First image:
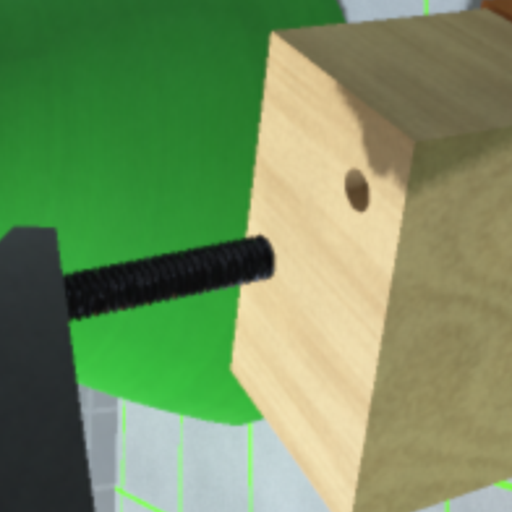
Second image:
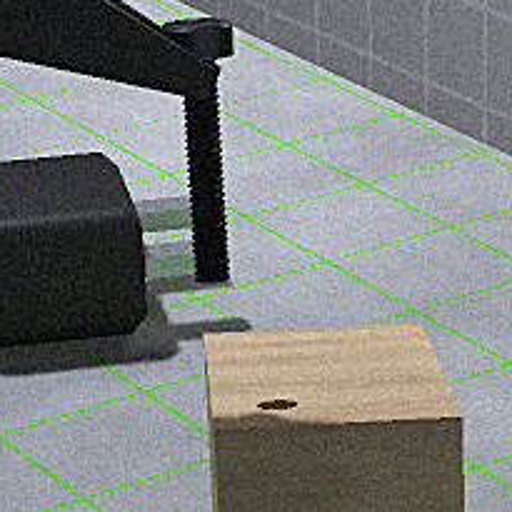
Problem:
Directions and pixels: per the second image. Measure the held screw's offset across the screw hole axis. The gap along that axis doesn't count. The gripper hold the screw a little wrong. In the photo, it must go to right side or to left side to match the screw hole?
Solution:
Right side
